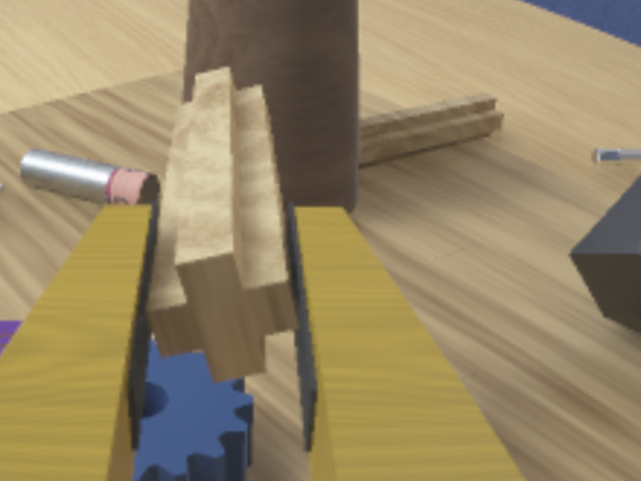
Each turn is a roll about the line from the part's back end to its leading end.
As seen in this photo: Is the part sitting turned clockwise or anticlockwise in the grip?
Anticlockwise
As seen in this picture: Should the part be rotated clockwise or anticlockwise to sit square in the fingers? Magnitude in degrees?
15° clockwise
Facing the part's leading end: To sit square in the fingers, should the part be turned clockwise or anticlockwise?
Anticlockwise
